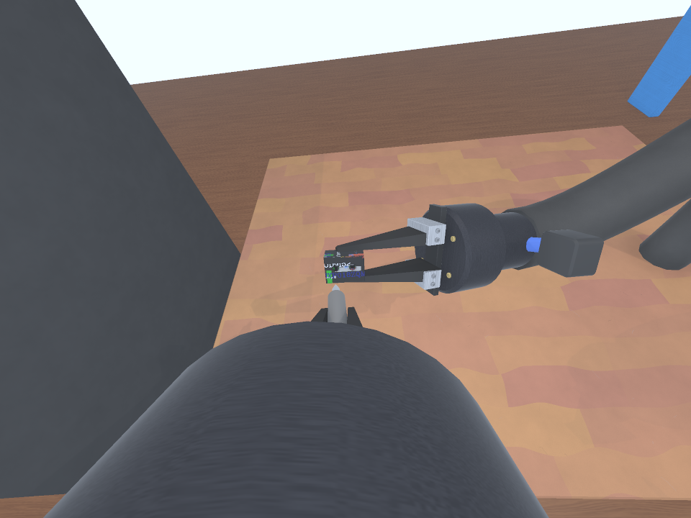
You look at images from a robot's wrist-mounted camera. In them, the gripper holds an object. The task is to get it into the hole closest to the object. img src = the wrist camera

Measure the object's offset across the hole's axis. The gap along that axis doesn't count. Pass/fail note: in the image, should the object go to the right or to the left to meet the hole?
To the left
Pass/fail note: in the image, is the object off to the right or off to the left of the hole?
Off to the right
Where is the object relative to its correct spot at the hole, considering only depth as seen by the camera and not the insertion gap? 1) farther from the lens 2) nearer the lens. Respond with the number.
1
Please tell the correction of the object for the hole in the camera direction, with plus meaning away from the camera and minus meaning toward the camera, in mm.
-1.5 mm
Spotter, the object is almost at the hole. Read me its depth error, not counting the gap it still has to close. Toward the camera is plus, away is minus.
-1.5 mm
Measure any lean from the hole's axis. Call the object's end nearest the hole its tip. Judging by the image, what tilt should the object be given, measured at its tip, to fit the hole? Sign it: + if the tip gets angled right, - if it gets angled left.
4°
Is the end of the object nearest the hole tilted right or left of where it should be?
left
